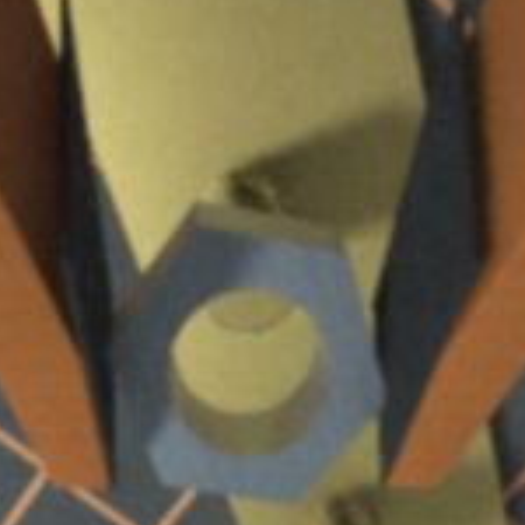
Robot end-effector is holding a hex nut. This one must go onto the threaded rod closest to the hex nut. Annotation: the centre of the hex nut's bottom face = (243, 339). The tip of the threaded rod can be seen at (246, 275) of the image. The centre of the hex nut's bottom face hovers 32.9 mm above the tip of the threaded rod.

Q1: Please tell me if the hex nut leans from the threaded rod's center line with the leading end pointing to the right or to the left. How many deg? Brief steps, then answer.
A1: Leading end at (243, 339)
10 mm back along its center line: (248, 367)
If it were straight, that would be at (243, 368)
The difference has a component of 4.3 px to the right
At about 9.44 px/mm, that's 4.3 / 9.44 = 0.5 mm
Its rear end leans asin(0.5 / 10) = 3° that way, so its leading end points to the left
Final answer: left, 3°
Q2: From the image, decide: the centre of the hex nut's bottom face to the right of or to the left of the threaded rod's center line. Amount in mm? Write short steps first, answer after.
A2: Leading end at (243, 339), threaded rod at (246, 275)
Gap along the axis ≈ 32.9 mm
Pushed straight on, it lands at (243, 266)
Its miss has a component of 3.8 px to the left
Scale that way ≈ 7.19 px/mm
Offset = 3.8 / 7.19 = 0.5 mm
Final answer: left, 0.5 mm
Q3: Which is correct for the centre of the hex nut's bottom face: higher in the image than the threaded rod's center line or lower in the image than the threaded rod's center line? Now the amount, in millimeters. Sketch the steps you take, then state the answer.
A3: Leading end at (243, 339), threaded rod at (246, 275)
Gap along the axis ≈ 32.9 mm
Pushed straight on, it lands at (243, 266)
Its miss has a component of 8.2 px toward the top of the picture
Scale that way ≈ 7.91 px/mm
Offset = 8.2 / 7.91 = 1.0 mm
Final answer: higher, 1.0 mm
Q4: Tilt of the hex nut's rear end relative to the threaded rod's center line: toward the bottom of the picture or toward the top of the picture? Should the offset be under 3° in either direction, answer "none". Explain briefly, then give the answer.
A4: Leading end at (243, 339)
10 mm back along its center line: (248, 367)
If it were straight, that would be at (243, 368)
The difference has a component of 1.1 px toward the top of the picture
At about 9.79 px/mm, that's 1.1 / 9.79 = 0.1 mm
Its rear end leans asin(0.1 / 10) = 1° that way, so its leading end points toward the bottom of the picture
Final answer: none
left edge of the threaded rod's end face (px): (195, 275)
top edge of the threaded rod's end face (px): (246, 216)
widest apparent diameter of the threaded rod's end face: 114 px
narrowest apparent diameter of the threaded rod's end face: 103 px
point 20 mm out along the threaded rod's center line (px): (247, 316)
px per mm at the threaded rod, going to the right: 7.2
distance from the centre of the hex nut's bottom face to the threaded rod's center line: 1.2 mm
